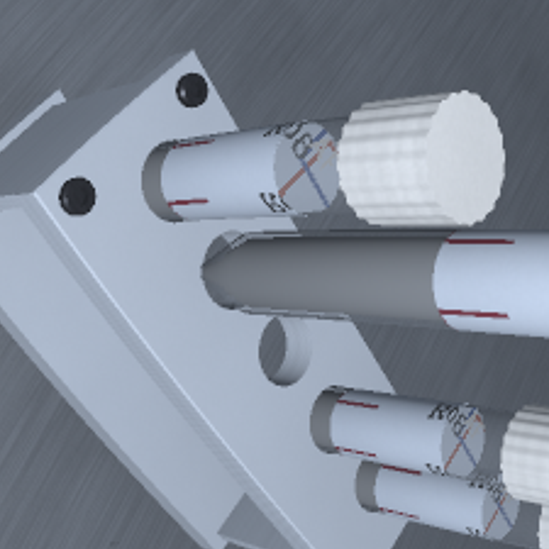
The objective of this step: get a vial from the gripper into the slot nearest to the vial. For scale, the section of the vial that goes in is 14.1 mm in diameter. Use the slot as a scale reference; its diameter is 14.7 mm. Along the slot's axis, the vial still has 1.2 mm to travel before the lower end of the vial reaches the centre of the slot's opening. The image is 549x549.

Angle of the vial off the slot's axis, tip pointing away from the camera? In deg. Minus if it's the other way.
-1
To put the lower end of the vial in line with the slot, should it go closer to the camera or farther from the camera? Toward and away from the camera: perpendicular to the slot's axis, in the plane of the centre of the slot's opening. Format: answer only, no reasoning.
farther
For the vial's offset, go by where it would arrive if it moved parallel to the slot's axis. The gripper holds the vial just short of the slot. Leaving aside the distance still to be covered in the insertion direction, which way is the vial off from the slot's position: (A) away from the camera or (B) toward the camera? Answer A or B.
B
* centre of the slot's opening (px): [233, 270]
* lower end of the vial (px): [207, 271]
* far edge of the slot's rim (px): [262, 270]
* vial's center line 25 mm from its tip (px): [304, 274]
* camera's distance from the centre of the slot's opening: 17.1 cm
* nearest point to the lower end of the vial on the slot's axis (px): [237, 270]
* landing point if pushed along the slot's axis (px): [203, 271]
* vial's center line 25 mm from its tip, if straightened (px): [302, 274]
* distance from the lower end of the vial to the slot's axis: 7 mm
